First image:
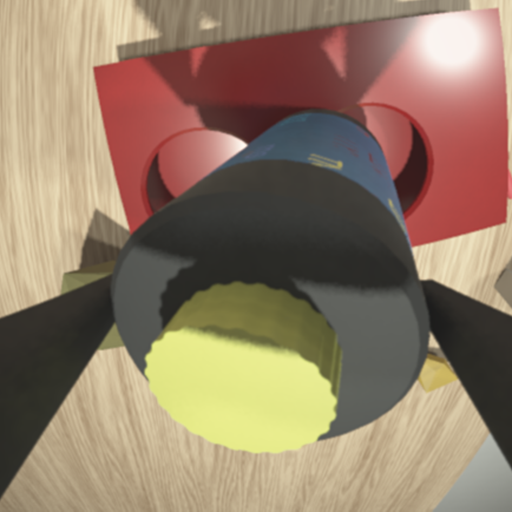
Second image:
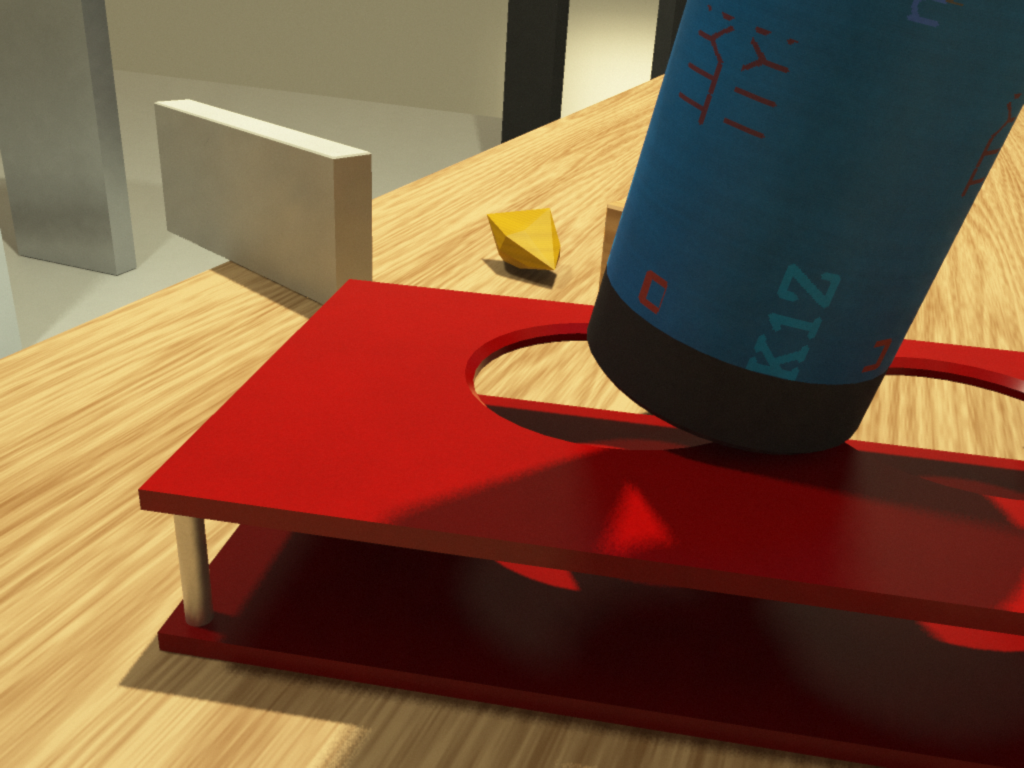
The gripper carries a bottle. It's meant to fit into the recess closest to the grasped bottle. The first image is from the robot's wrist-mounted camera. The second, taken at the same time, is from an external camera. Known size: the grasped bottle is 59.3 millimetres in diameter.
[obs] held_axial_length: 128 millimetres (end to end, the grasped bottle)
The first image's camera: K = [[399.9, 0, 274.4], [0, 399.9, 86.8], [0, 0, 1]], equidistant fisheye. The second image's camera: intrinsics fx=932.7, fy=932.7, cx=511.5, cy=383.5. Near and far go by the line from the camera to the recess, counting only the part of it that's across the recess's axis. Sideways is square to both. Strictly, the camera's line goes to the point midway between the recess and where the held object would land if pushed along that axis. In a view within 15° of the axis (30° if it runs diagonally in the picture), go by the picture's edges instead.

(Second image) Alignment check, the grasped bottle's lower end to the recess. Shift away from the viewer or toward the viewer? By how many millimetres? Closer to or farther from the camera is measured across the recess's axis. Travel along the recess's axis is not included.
3.6 mm away
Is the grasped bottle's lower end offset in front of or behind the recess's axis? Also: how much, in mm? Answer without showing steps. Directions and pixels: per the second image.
3.6 mm in front
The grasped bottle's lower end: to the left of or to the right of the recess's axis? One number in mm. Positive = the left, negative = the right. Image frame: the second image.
-22.7
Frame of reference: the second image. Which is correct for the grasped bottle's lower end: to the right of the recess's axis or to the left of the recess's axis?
Right
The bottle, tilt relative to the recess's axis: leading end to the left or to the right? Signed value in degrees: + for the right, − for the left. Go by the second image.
-11
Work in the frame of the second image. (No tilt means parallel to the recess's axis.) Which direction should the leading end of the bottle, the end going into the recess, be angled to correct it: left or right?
right
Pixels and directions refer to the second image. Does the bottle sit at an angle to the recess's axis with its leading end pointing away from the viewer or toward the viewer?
Away
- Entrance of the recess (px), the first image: (367, 172)
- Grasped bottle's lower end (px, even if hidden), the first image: (319, 175)
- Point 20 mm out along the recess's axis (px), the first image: (378, 187)
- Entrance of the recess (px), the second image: (612, 377)
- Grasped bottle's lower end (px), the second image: (719, 374)
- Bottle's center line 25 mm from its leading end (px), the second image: (761, 269)
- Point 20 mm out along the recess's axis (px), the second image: (621, 292)
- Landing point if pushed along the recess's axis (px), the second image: (715, 398)
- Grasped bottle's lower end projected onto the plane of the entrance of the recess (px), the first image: (318, 171)
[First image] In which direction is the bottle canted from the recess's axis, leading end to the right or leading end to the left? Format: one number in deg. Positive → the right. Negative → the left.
8
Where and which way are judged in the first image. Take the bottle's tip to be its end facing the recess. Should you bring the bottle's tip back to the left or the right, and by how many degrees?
The left, 8°
